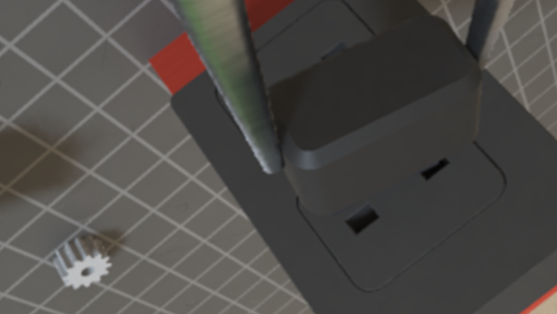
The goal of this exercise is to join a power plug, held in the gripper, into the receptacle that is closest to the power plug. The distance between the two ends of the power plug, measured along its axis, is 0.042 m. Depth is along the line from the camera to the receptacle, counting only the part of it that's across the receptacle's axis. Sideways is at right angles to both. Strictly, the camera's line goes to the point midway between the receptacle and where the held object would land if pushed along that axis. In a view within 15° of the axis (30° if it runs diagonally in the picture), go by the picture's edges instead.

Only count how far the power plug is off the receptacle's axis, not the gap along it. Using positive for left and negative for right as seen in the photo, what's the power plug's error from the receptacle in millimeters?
+2.2 mm

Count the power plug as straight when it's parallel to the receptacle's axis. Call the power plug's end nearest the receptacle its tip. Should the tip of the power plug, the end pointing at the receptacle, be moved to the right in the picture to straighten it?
Yes

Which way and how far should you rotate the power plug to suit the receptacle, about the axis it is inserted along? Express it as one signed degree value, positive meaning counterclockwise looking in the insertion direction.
+7°

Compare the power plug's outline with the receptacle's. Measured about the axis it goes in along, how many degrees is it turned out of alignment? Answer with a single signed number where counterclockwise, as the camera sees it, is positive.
-7 degrees

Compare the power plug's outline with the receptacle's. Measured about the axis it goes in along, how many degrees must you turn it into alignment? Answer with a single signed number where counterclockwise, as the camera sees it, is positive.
+7 degrees
